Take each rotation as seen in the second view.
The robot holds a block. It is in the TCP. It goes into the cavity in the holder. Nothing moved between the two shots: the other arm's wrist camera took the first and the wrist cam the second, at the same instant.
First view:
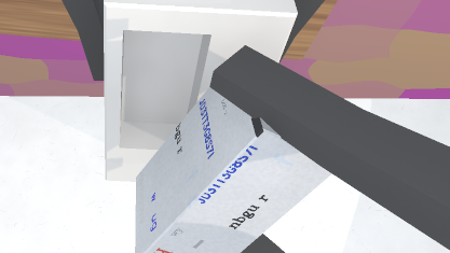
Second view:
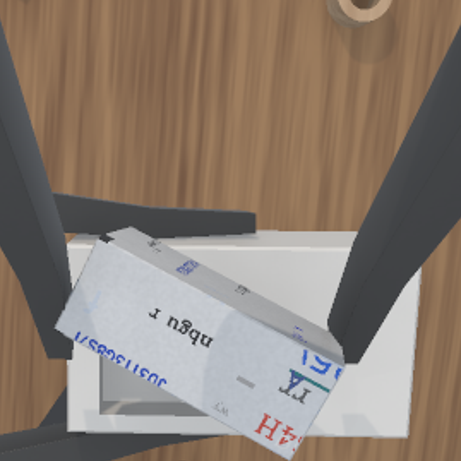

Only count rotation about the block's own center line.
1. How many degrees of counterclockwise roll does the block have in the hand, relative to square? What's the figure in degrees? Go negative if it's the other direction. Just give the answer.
-26
